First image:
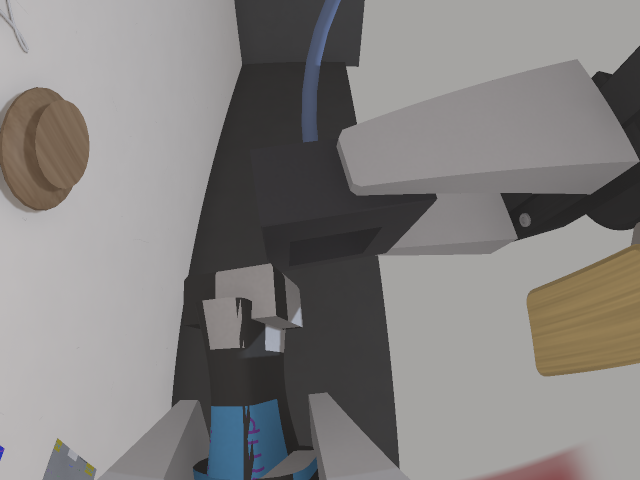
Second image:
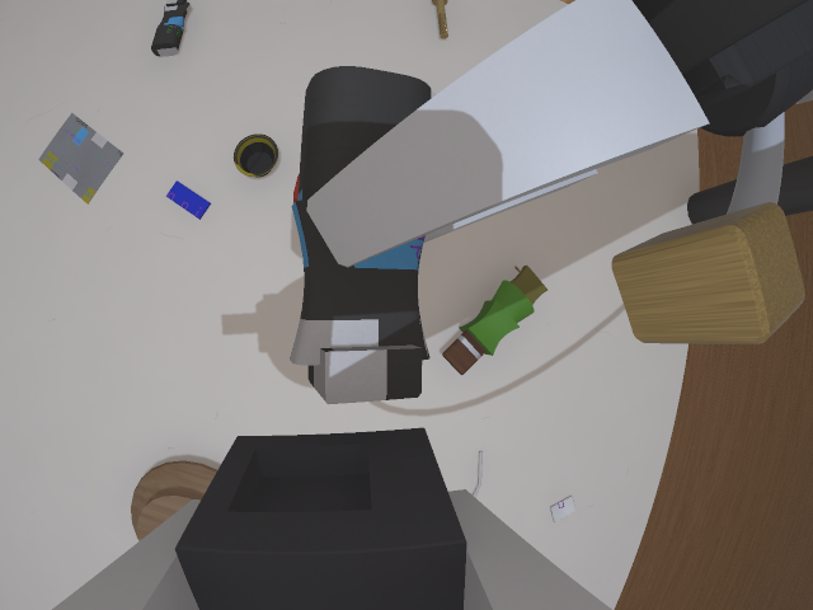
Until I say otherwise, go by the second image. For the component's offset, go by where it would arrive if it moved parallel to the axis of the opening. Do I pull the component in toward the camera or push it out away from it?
Pull it in toward the camera, 19.9 mm.

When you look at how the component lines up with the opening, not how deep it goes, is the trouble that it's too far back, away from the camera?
Yes

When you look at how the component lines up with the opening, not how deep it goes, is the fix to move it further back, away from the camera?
No

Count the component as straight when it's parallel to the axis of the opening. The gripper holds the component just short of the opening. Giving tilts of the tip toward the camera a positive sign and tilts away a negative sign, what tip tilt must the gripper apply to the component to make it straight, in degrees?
-6°

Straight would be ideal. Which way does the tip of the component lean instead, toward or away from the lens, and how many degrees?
Toward the lens, 6°

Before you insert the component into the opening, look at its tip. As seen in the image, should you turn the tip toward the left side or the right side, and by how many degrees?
The right side, 4 degrees

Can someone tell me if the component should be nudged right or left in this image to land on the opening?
It should be nudged left.

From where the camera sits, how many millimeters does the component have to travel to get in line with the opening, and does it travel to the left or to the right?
11.4 mm, to the left

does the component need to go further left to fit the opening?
yes
